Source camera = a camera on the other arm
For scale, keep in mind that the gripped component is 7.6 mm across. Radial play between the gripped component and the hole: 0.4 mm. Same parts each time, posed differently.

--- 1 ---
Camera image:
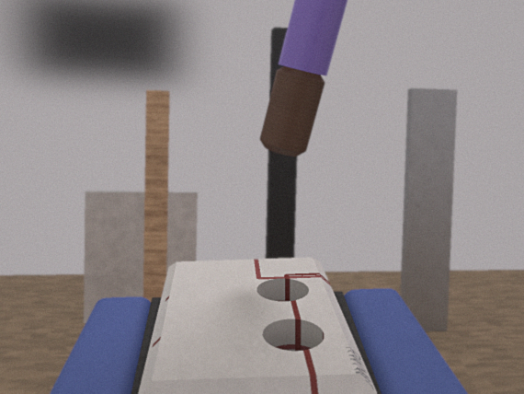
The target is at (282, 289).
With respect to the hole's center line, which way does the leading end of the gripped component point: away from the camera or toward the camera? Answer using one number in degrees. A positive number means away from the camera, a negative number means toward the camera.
-1.5
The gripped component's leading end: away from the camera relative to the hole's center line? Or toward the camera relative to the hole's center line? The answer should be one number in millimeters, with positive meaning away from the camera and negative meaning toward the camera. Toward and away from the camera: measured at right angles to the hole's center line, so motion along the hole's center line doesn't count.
2
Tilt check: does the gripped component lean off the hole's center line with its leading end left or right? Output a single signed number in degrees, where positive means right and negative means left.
-15.1
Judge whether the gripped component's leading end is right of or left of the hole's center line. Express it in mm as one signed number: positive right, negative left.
0
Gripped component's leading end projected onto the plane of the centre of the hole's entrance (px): (282, 282)
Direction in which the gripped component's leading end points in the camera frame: [-0.23, 0.95, 0.23]

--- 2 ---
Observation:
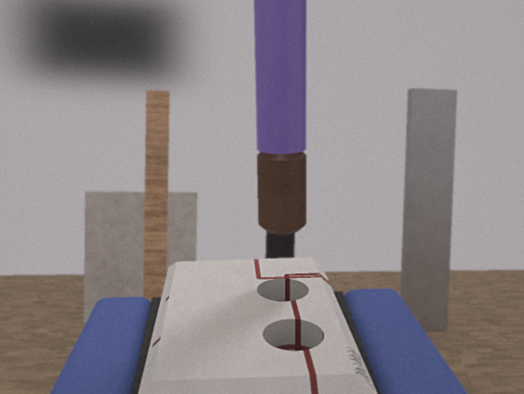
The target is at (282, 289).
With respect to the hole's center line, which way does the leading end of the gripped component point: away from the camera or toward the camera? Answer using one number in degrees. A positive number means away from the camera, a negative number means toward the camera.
0.0
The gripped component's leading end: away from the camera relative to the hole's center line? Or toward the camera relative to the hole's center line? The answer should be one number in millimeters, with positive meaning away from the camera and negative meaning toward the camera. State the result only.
0
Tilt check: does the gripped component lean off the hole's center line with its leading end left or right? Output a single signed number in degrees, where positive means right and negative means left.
0.0
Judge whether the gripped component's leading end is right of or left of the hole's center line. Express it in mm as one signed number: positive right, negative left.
0
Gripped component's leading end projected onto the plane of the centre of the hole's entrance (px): (282, 289)
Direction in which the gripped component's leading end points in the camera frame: [0.03, 0.97, 0.24]

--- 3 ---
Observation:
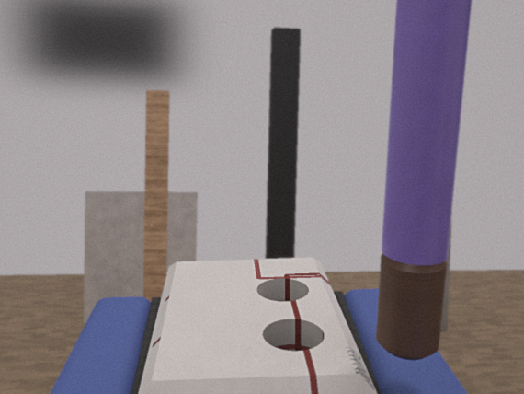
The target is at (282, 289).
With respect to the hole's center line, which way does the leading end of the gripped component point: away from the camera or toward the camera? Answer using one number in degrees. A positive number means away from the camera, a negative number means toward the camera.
0.7
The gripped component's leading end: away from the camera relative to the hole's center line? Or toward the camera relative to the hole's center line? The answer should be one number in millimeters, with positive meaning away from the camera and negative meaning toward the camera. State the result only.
-17
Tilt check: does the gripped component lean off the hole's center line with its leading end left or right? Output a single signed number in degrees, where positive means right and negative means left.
-1.2
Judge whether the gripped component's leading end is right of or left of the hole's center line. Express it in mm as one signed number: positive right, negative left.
17
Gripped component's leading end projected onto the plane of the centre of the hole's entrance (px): (406, 357)
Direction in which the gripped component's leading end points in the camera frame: [0.01, 0.97, 0.25]

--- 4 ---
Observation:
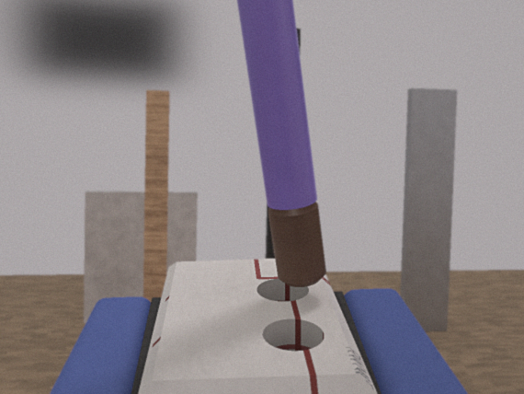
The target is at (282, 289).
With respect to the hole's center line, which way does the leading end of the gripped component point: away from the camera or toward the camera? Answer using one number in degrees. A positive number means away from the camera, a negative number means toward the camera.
1.5
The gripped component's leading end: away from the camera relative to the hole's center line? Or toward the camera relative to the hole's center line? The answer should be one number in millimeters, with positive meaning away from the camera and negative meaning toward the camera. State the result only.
-3
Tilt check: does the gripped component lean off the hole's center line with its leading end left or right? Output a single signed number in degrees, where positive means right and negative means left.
7.1
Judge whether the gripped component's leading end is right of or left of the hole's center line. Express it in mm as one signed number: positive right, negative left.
3
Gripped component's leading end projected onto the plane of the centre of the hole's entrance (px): (302, 297)
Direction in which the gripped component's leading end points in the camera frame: [0.16, 0.96, 0.25]

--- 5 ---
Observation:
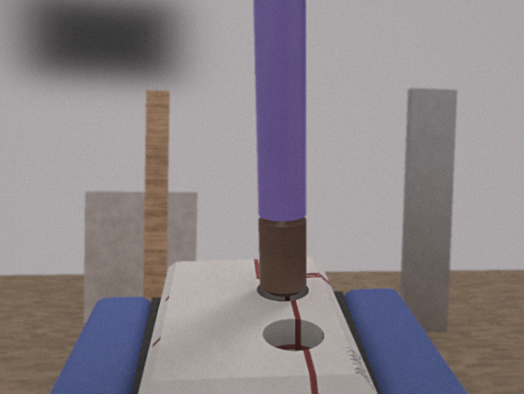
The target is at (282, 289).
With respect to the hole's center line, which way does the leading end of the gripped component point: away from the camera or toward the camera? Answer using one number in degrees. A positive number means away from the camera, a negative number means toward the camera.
-0.2
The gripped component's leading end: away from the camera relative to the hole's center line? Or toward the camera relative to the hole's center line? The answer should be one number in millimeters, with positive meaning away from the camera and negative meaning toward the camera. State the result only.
0
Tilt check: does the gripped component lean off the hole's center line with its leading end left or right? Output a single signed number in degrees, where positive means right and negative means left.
0.2
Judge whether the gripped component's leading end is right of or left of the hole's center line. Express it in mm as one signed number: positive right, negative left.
0
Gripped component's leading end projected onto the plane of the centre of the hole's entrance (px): (283, 290)
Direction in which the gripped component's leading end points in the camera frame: [0.03, 0.97, 0.23]
